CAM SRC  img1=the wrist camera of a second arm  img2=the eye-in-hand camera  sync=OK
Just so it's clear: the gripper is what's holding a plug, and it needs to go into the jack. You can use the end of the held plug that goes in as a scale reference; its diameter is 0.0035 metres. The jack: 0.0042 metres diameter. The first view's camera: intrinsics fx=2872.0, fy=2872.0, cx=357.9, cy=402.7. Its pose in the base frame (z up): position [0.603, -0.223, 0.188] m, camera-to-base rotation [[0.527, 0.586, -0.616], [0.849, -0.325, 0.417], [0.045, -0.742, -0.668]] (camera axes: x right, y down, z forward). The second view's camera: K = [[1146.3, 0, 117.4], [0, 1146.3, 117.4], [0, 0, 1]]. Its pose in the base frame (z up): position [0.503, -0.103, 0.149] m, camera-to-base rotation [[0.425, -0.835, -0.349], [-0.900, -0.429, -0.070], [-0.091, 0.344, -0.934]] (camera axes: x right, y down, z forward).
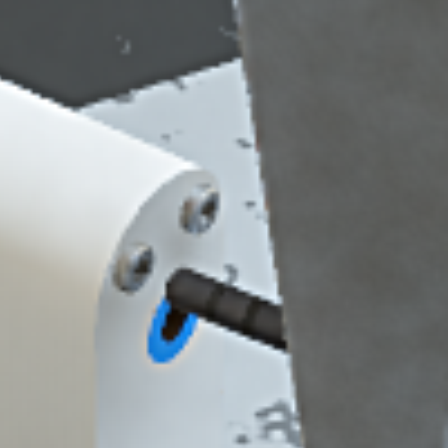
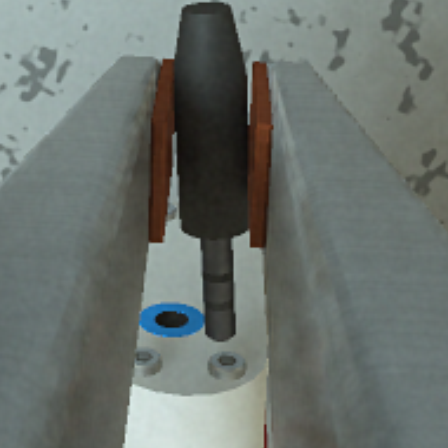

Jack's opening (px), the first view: [175, 320]
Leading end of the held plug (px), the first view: [172, 284]
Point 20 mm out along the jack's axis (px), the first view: [367, 409]
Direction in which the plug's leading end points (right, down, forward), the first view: [-0.87, -0.35, 0.33]
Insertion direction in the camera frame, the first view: [-0.84, -0.39, 0.38]
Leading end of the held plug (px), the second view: [220, 336]
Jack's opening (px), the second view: [171, 319]
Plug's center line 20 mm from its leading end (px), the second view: [213, 173]
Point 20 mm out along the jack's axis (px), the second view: [173, 169]
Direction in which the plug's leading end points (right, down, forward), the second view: [0.07, 0.94, 0.34]
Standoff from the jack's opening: 4 mm
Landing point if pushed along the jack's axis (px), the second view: [219, 366]
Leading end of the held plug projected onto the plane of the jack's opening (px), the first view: [134, 267]

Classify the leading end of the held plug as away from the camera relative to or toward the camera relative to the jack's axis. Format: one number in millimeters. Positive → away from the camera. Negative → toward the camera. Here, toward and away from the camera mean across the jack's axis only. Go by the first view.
-11

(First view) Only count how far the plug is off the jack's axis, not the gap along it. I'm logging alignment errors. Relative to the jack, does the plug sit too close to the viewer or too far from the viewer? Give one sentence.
It sits too close to the viewer.

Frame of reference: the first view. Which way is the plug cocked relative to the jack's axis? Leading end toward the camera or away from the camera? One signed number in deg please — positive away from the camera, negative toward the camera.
-3

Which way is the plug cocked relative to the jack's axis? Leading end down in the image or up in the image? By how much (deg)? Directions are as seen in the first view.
3° down

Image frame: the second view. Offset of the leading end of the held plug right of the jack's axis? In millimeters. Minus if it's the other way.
6

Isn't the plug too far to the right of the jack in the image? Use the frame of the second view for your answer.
Yes
